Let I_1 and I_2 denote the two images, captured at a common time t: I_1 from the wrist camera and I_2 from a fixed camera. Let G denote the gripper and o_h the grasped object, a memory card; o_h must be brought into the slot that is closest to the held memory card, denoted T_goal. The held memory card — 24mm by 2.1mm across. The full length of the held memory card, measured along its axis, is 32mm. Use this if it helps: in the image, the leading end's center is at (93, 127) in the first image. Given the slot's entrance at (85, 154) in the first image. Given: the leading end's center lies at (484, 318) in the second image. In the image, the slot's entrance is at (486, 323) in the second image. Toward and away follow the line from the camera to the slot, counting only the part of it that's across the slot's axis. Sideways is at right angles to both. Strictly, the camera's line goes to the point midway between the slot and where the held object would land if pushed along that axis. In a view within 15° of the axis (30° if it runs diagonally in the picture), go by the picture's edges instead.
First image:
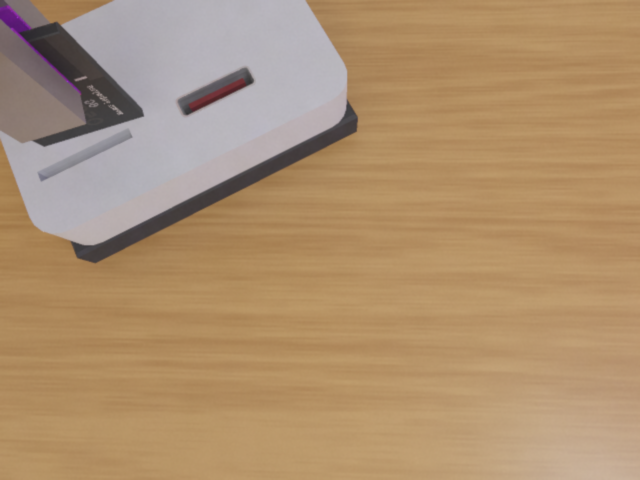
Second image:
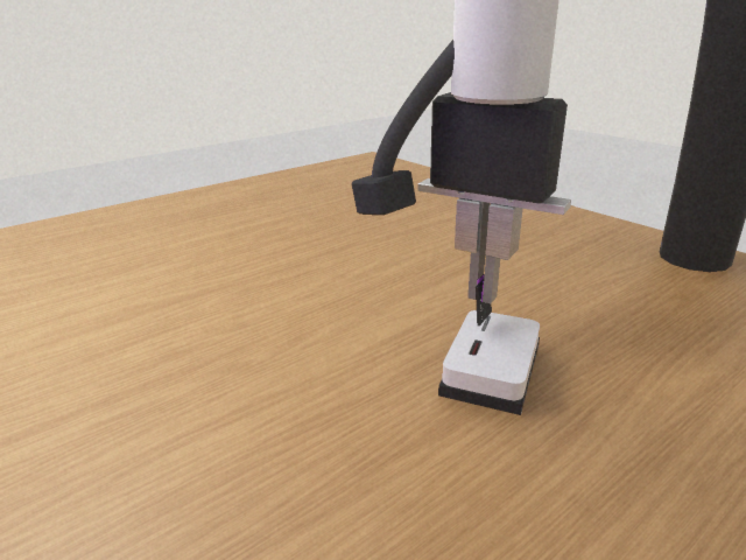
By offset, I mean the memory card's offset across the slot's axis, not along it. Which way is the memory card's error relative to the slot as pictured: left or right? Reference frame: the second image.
Left
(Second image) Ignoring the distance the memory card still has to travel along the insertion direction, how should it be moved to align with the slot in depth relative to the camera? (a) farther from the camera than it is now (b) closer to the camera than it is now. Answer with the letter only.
a
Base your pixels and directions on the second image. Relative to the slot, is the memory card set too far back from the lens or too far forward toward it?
Too far forward toward the lens, 7.0 mm.
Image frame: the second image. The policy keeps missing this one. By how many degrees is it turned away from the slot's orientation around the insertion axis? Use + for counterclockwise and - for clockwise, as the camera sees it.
-10°
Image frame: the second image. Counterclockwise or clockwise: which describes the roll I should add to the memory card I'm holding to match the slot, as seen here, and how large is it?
Counterclockwise, 10°.
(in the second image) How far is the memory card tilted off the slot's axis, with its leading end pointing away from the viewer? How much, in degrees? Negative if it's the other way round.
-1
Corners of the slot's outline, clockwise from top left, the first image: (37, 171), (128, 127), (132, 137), (40, 182)
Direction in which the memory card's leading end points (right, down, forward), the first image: [-0.01, 0.12, 0.99]
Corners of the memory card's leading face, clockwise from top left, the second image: (489, 311), (491, 312), (479, 326), (477, 326)
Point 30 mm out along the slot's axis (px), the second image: (489, 288)
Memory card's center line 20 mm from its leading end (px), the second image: (483, 295)
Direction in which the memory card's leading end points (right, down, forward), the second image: [0.12, 0.91, 0.40]
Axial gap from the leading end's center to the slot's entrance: 7.7 mm
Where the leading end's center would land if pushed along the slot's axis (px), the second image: (483, 327)
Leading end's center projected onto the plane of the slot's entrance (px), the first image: (111, 142)
